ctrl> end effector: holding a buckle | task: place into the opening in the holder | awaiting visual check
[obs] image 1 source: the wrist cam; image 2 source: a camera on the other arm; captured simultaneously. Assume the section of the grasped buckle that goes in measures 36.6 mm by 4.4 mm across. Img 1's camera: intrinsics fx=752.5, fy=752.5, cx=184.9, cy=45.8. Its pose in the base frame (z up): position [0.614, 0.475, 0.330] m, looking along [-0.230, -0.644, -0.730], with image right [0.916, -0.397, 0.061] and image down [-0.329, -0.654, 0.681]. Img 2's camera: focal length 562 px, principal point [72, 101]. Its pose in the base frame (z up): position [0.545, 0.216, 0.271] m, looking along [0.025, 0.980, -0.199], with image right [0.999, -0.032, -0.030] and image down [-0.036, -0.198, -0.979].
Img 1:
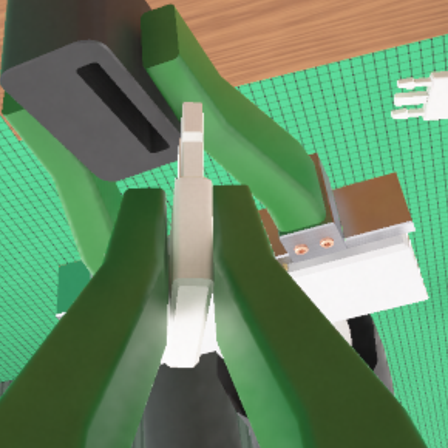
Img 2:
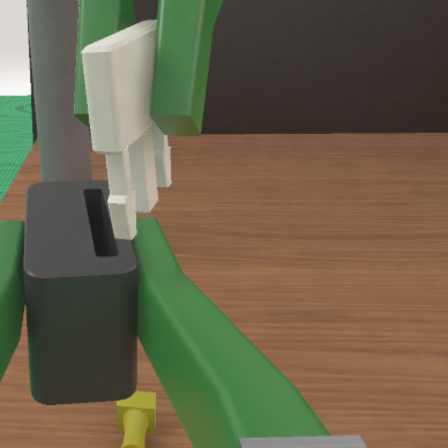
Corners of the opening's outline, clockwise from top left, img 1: [73, 69], [96, 61], [171, 147], [151, 154]
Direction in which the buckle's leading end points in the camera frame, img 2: [0.12, 0.96, 0.23]

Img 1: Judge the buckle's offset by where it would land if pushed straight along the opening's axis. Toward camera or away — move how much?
5.3 mm toward the camera.

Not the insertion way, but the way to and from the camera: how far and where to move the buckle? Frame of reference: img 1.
5.3 mm closer to the camera

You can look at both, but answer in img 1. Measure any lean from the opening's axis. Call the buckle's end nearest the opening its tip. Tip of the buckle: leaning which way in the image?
Right
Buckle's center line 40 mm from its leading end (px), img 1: [187, 312]
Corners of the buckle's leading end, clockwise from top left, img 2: [156, 181], [171, 182], [132, 240], [113, 238]
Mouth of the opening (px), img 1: [126, 111]

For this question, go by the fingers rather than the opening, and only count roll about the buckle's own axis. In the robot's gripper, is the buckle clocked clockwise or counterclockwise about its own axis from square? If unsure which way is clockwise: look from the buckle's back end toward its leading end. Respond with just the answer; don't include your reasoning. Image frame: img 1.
Clockwise
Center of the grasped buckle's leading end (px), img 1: [187, 146]
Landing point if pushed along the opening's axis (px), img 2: [145, 235]

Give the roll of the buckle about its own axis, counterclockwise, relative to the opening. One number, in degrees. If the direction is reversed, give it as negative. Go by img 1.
-28

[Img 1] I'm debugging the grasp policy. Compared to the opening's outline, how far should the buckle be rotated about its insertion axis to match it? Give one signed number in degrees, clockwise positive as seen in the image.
-28°

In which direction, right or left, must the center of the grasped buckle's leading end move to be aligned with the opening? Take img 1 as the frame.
Left

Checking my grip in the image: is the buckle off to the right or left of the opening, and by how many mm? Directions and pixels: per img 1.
Right, 13.7 mm
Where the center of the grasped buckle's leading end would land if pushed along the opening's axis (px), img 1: [184, 119]
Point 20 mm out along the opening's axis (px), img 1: [130, 183]
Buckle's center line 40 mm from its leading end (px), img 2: [130, 47]
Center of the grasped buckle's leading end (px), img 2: [145, 207]

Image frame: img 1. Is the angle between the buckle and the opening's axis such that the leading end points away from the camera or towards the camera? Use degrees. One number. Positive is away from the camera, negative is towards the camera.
0
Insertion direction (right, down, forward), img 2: [0.02, 0.96, 0.28]
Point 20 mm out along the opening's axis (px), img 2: [98, 148]
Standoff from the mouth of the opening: 7.9 mm
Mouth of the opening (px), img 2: [99, 218]
